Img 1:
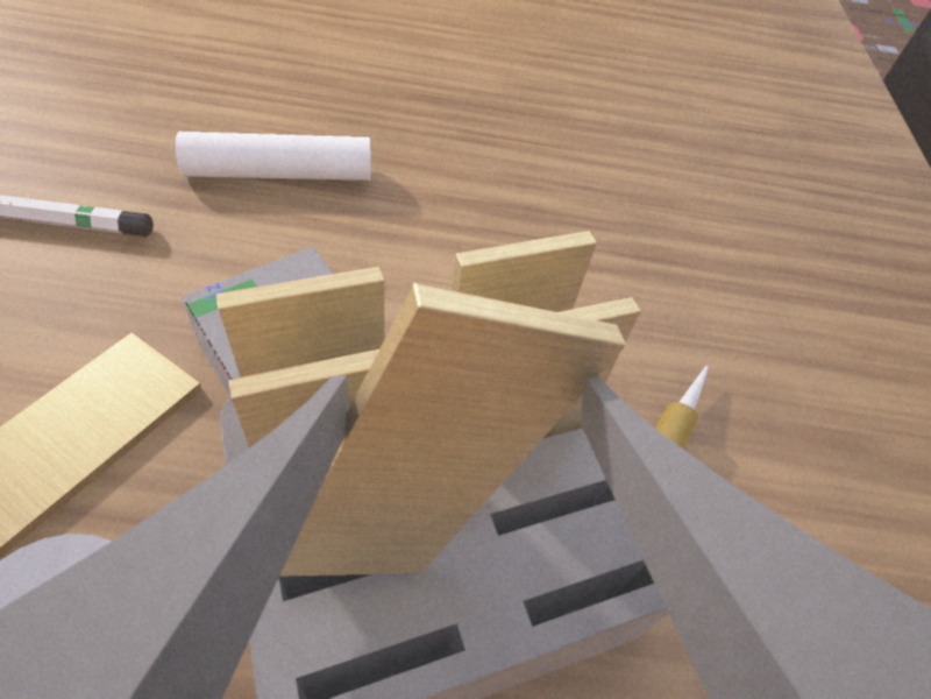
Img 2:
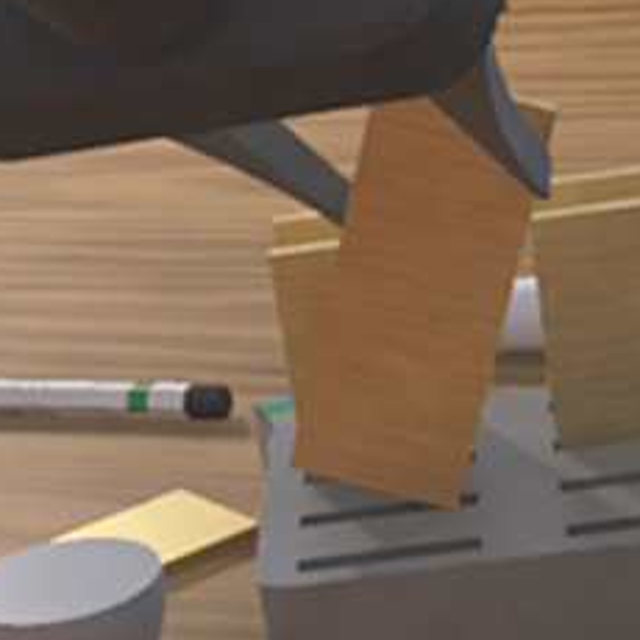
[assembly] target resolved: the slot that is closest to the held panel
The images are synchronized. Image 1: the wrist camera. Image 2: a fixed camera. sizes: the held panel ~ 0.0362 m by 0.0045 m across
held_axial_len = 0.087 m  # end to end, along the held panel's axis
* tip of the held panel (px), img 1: [349, 565]
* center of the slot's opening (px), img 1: [358, 565]
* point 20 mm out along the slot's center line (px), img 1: [355, 535]
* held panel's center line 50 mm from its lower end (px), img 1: [432, 450]
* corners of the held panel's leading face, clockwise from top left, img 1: [271, 557], [418, 555], [421, 573], [271, 576]
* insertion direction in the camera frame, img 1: [-0.10, 0.60, 0.79]
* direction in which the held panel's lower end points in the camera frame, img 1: [-0.42, 0.65, 0.63]
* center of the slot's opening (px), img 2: [389, 510]
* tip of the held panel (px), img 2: [373, 485]
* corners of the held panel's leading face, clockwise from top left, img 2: [292, 460], [458, 504], [456, 511], [288, 467]
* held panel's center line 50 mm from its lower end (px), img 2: [427, 261]
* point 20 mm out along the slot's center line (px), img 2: [375, 422]
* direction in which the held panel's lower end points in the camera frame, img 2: [-0.22, 0.90, 0.39]
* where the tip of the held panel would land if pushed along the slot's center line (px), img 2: [378, 514]
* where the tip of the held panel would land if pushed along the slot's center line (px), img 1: [351, 574]

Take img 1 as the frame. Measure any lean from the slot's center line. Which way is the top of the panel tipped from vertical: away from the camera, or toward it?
away

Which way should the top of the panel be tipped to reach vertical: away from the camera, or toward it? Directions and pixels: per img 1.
toward

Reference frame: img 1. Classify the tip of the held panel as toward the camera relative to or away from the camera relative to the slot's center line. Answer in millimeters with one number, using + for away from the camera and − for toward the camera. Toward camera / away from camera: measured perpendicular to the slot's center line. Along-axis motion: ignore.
-2

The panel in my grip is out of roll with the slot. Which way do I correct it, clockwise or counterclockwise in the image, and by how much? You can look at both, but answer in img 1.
Counterclockwise, by 8.6°.

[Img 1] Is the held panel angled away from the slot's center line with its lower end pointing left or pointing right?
left

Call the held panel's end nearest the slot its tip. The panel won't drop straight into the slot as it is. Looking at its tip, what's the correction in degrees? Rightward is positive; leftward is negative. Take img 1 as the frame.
+20.5°

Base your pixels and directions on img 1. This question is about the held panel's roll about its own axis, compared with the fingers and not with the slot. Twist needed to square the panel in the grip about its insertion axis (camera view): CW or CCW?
CW

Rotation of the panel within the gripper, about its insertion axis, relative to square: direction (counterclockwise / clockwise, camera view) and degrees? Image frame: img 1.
counterclockwise, 12.7°

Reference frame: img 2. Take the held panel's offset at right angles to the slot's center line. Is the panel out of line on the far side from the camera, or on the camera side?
On the camera side, 1 mm.

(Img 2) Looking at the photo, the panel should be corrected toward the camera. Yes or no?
No
